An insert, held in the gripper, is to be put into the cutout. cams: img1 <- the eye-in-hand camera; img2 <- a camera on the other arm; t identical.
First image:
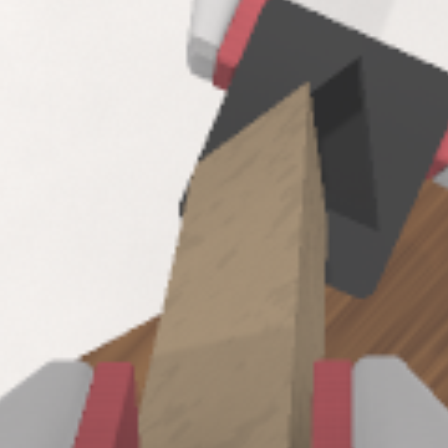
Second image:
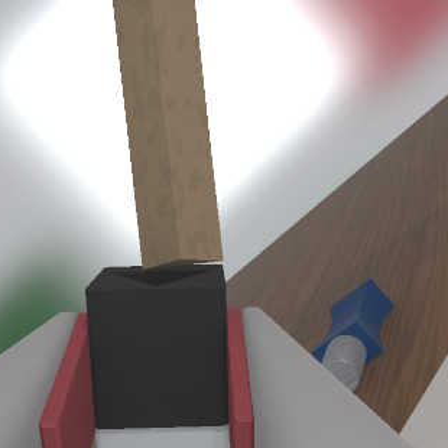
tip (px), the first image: [276, 156]
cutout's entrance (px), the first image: [320, 150]
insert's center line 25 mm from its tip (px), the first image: [267, 245]
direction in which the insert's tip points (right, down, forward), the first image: [0.00, -0.45, 0.90]
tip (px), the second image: [182, 263]
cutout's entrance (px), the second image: [159, 276]
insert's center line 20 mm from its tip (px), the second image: [169, 143]
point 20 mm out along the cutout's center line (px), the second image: [154, 150]
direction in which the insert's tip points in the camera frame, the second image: [0.11, 0.99, 0.03]
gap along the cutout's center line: 1.7 mm
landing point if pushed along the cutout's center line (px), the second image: [182, 273]
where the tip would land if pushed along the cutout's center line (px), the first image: [276, 155]
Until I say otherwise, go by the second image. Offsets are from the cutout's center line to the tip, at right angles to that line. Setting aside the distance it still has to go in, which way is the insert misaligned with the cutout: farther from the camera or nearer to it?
Farther
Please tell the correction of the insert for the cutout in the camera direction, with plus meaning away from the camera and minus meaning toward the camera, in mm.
-2.0 mm
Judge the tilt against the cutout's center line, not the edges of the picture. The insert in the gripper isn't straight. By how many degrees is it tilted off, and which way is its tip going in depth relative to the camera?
13°, tip toward the camera
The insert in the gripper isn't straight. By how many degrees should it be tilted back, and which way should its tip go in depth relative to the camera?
13°, tip away from the camera
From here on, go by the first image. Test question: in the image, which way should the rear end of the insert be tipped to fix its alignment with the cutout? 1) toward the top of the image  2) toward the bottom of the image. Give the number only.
1
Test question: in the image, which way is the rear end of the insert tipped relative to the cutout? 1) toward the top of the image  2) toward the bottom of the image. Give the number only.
2
